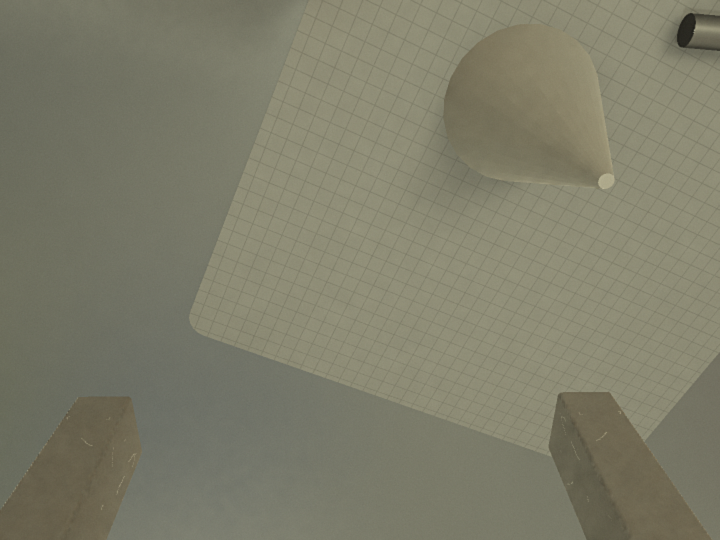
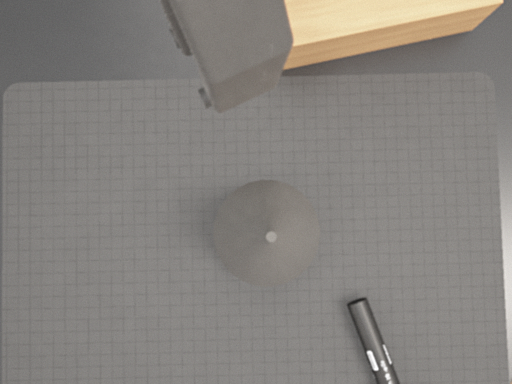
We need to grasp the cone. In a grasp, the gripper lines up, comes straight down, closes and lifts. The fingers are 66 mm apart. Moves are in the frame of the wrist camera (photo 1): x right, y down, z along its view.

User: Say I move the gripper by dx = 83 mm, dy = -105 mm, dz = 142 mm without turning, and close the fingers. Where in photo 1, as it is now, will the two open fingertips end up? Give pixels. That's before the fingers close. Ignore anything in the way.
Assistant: (484, 60) and (654, 60)

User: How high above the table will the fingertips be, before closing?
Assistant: 82 mm

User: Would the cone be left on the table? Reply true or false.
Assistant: true
